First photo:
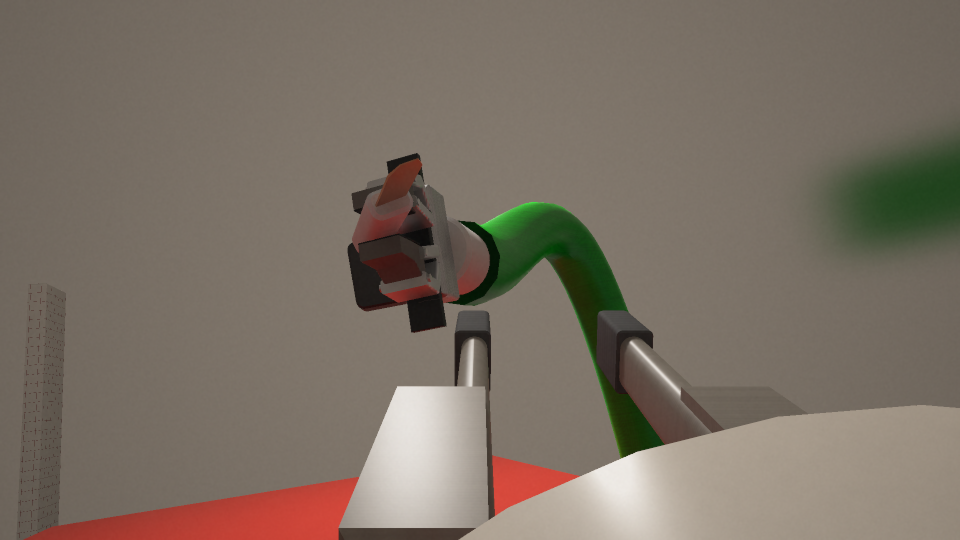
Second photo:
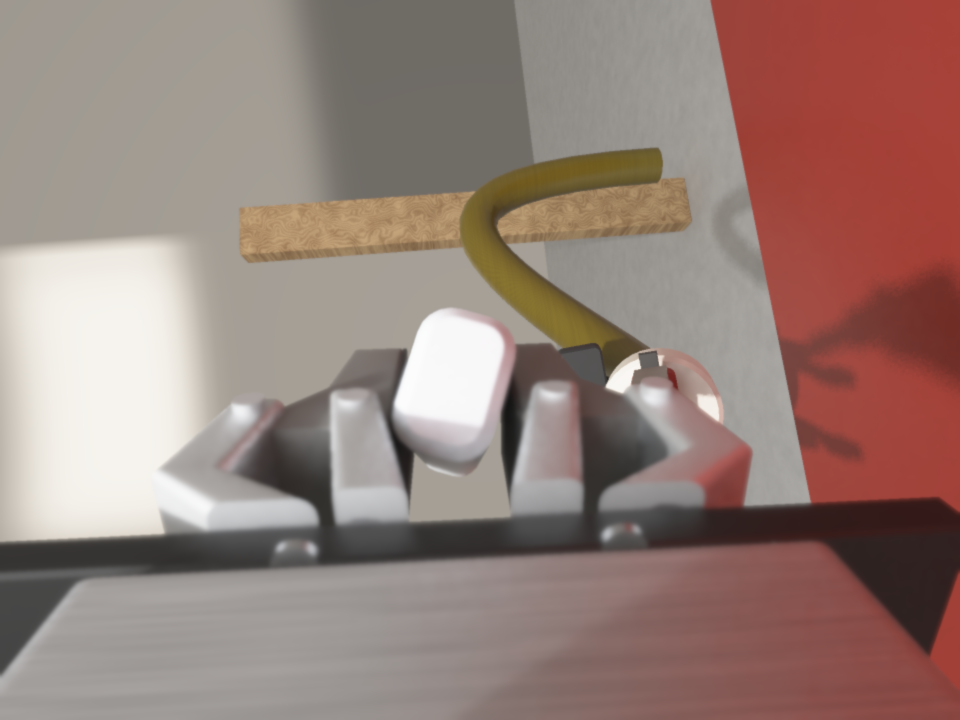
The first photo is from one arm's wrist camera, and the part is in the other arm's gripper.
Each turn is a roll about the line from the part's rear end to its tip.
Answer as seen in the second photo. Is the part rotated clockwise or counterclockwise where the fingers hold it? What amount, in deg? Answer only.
18° clockwise

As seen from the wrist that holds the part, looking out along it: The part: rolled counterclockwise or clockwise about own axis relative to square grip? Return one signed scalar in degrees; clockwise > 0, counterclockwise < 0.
18

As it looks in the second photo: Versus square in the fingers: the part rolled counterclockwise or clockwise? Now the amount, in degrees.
18° clockwise
